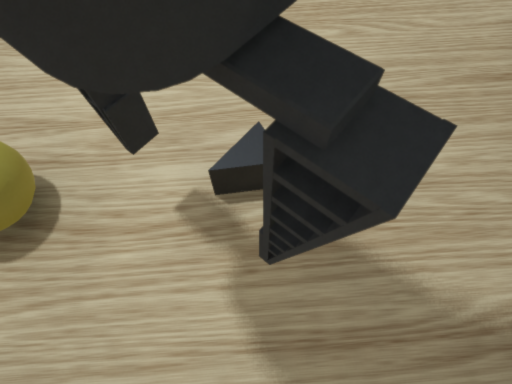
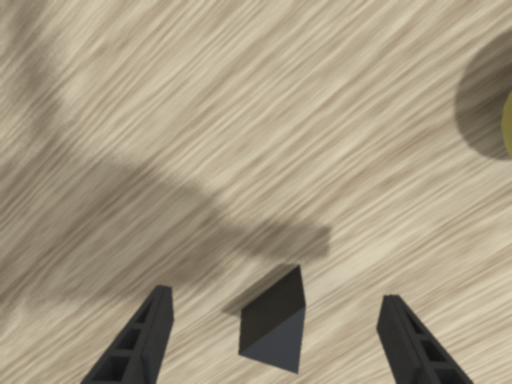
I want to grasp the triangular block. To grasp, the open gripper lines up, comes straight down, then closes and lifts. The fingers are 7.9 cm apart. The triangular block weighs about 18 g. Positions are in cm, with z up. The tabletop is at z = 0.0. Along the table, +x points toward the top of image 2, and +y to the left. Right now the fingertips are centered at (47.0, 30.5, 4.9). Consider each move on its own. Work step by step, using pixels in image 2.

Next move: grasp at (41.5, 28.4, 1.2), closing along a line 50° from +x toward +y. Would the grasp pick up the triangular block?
Open fingertips: (256, 300) and (362, 373)
Their height above the table: 1.2 cm
Way in: clear.
The fingers overlap it by 1.9 cm from their tips.
Width at the pads: 2.9 cm
Once gripped, the pads press on it head-on.
Weight: about 18 g
Center of mass: (279, 322), 0.2 cm horizontally from the middle of where it's gripped
The pads can hold that.
Answer: Yes

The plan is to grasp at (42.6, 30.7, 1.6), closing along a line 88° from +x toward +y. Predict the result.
Open fingertips: (193, 326) and (346, 332)
Their height above the table: 1.6 cm
Way in: clear.
The fingers overlap it by 1.5 cm from their tips.
Width at the pads: 2.9 cm
Once gripped, the pads press on it head-on.
Weight: about 18 g
Center of mass: (279, 322), 0.7 cm horizontally from the middle of where it's gripped
The pads can hold that.
Answer: It's held firmly, and lifts cleanly.

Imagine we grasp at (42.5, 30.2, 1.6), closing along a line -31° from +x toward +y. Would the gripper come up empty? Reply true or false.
Open fingertips: (239, 376) and (323, 278)
Their height above the table: 1.6 cm
Way in: clear.
The fingers overlap it by 1.5 cm from their tips.
Width at the pads: 4.1 cm
Once gripped, the pads press on it about 5° from head-on.
Weight: about 18 g
Center of mass: (279, 322), 0.5 cm horizontally from the middle of where it's gripped
The pads can hold that.
Answer: false

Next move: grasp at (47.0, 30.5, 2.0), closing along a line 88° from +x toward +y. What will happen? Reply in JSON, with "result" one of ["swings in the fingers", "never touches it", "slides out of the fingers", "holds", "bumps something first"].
Open fingertips: (187, 259) and (361, 266)
Their height above the table: 2.0 cm
Way in: clear.
Between the pads: nothing. They close 0.6 cm to the side of it.
Answer: {"result": "never touches it"}

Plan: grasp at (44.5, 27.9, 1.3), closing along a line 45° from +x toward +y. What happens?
Open fingertips: (271, 248) and (373, 338)
Their height above the table: 1.3 cm
Way in: clear.
The fingers overlap it by 1.8 cm from their tips.
Width at the pads: 0.5 cm
Once gripped, the pads press on it about 20° from head-on.
Weight: about 18 g
Center of mass: (279, 322), 2.3 cm horizontally from the middle of where it's gripped
The pads can hold that.
Answer: It's held firmly, and lifts cleanly.
